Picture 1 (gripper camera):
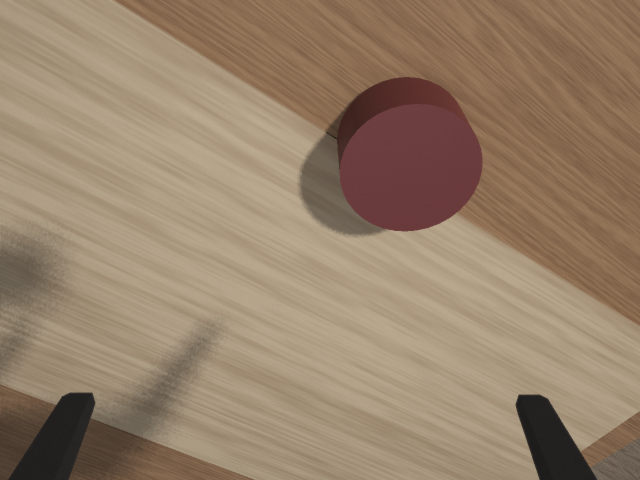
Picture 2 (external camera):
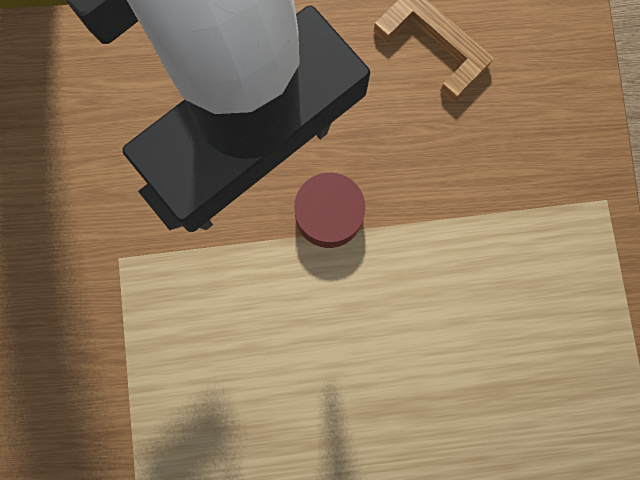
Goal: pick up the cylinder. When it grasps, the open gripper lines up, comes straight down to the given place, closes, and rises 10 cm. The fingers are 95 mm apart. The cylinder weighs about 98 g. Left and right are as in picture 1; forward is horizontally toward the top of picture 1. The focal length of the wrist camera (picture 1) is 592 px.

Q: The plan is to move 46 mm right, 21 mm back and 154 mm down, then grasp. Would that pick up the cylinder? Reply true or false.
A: true

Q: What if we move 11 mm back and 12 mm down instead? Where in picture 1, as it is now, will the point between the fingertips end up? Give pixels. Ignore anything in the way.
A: [307, 391]

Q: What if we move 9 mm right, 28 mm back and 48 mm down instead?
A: [338, 340]
